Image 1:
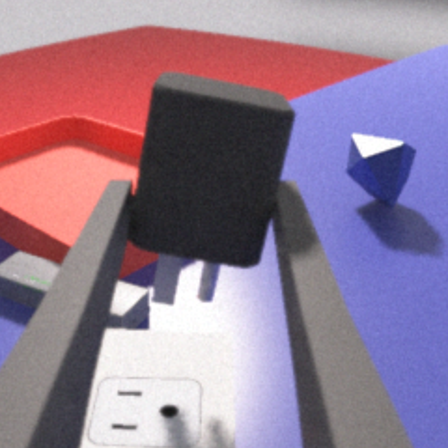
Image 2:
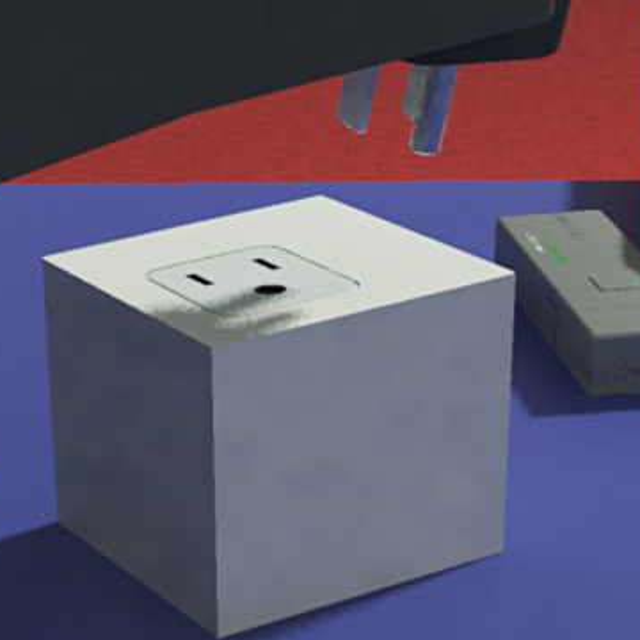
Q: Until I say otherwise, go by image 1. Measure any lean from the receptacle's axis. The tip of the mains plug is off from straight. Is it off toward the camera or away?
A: toward
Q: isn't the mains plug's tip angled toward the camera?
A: yes
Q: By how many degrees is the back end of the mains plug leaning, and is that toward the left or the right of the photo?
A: 12°, toward the right.
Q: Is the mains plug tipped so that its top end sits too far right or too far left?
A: right
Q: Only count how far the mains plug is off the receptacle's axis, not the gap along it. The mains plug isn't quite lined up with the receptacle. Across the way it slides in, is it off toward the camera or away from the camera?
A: away
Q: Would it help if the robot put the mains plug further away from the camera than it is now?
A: No
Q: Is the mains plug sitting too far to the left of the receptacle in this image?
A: No
